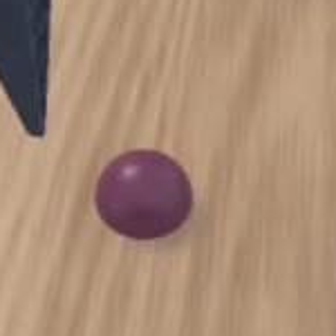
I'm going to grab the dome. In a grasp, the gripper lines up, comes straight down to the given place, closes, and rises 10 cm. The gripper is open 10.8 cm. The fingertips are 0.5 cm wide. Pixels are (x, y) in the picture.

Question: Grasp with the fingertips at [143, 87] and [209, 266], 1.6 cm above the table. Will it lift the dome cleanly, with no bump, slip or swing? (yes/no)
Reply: no
